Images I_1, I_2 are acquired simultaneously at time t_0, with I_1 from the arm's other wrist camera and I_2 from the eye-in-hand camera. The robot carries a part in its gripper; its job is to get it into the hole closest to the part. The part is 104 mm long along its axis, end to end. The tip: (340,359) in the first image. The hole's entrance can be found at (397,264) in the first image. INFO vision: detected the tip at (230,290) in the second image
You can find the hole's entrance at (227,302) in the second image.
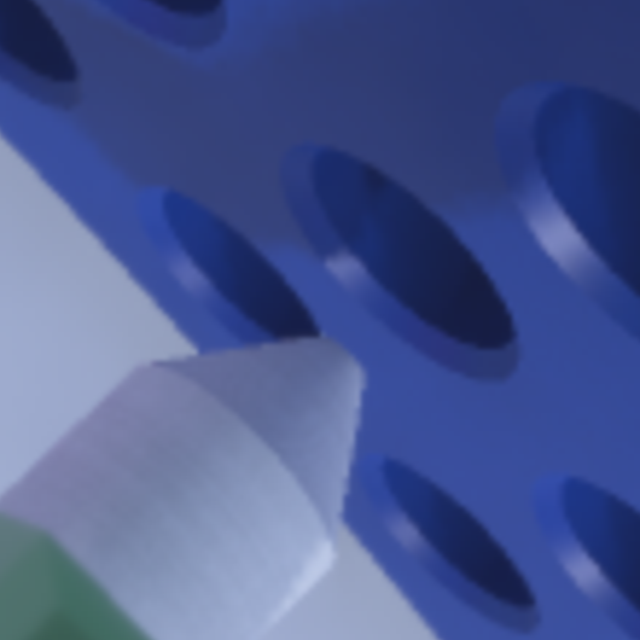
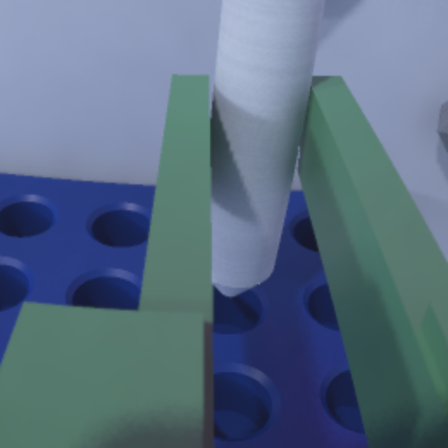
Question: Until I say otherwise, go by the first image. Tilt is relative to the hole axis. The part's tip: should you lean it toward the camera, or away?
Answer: toward

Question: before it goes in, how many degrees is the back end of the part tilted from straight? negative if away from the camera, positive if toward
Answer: +2°

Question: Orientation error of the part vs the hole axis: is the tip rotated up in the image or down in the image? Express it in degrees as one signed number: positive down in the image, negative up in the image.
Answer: 1

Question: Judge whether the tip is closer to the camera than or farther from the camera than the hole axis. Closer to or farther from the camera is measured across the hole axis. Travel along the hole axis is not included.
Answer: Closer

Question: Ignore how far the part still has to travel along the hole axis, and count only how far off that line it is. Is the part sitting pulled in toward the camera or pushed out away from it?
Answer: Pulled in toward the camera, 5 mm.
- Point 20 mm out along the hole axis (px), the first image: (230,440)
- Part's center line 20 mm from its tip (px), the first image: (156,542)
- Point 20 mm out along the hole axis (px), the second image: (232,253)
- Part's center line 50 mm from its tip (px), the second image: (254,136)
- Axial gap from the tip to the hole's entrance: 11 mm
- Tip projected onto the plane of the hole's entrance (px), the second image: (227,316)
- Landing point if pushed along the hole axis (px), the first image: (431,262)

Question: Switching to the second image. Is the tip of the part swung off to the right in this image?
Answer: No.
